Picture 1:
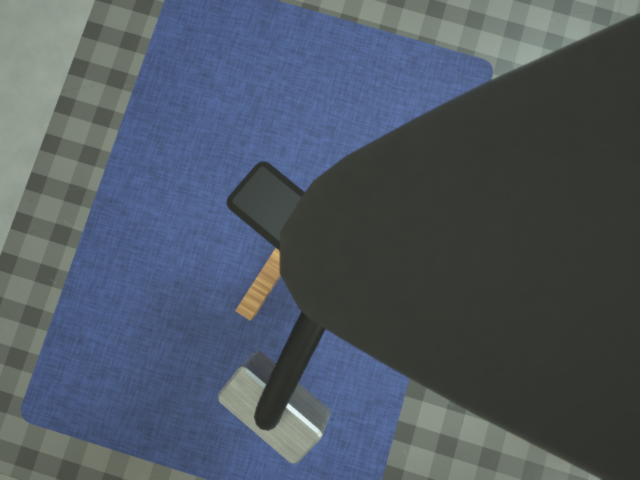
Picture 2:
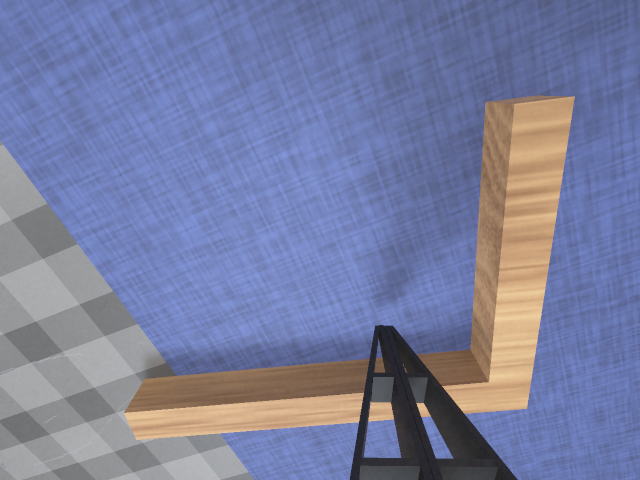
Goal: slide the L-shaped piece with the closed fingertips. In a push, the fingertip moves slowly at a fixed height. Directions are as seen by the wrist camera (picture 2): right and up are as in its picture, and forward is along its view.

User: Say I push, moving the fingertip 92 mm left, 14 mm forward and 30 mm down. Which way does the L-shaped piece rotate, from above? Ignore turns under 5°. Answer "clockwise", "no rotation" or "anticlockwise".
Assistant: no rotation
